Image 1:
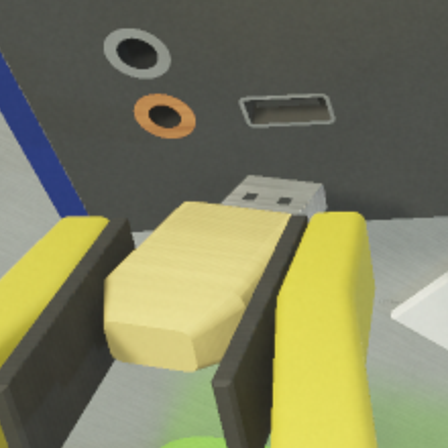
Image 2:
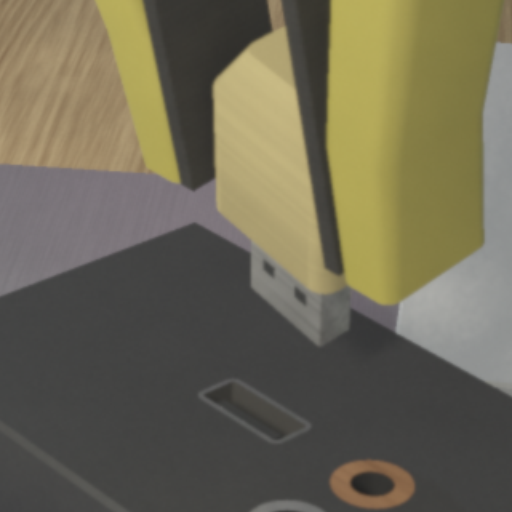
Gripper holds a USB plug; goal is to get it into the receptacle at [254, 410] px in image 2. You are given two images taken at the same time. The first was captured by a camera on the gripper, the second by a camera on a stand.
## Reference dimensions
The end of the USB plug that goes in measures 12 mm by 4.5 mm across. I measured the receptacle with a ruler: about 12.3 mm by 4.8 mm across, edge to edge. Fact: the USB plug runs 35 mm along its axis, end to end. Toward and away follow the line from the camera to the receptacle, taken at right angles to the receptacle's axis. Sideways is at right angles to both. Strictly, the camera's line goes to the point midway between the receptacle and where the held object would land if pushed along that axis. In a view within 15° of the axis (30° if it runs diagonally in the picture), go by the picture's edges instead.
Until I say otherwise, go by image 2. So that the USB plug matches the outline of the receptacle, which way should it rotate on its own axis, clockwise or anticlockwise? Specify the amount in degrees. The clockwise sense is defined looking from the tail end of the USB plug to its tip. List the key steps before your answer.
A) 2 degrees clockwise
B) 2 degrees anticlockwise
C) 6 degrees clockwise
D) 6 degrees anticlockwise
Across its tip, its midline runs from x=284, y=317 to x=315, y=298
Matched to the receptacle, that would run from x=284, y=318 to x=314, y=298
So it's rolled about 2° clockwise
Final answer: B
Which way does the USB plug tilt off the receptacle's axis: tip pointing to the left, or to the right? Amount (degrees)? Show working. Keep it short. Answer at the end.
Tip at x=299, y=308
20 mm back along its center line: x=302, y=177
If it were straight, that would be at x=307, y=145
The difference has a component of 4.7 px to the left
At about 9.5 px/mm, that's 4.7 / 9.5 = 0.5 mm
Its tail end leans asin(0.5 / 20) = 1° that way, so its tip points to the right
Final answer: right, 1 degree
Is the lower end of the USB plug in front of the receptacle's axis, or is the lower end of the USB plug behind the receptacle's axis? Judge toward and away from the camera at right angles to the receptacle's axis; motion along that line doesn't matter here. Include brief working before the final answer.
Image 2: tip at x=299, y=308, receptacle at x=254, y=410
Image 1: tip at x=288, y=191, receptacle at x=287, y=110
Let g be the gap along the axis, d the offset away from image 2's camera, and s the offset to the right in image 2
s ≈ 4.6 mm
In image 2 it looks 11.6 mm out along the axis: 0.84 g + 0.54 d - 0.01 s = 11.6
In image 1 it looks 3.7 mm across the axis (right is positive): 0.96 d - 0.29 s = 3.7
Solving: g = 10.5 mm, d = 5.2 mm
Final answer: behind
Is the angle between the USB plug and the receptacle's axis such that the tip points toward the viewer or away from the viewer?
away
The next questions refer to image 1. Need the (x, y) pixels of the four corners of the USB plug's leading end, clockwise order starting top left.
x=248, y=173, x=324, y=183, x=327, y=208, x=252, y=199
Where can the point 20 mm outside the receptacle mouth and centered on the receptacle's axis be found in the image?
x=255, y=205
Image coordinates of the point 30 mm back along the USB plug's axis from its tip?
x=175, y=318
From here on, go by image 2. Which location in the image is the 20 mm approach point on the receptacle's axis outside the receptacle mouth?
x=260, y=252
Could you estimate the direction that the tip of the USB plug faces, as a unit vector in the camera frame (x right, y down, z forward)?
[0.02, 0.67, 0.74]
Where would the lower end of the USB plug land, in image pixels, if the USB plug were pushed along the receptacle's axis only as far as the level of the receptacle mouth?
x=295, y=387
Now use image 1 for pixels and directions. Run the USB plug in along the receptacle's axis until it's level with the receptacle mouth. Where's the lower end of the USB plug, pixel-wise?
x=302, y=143
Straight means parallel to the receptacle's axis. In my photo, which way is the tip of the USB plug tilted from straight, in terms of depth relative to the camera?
Away from the camera
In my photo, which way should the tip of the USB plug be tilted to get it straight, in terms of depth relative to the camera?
Toward the camera
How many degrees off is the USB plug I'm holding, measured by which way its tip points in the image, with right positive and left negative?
16°
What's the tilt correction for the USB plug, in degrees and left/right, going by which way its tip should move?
16° left
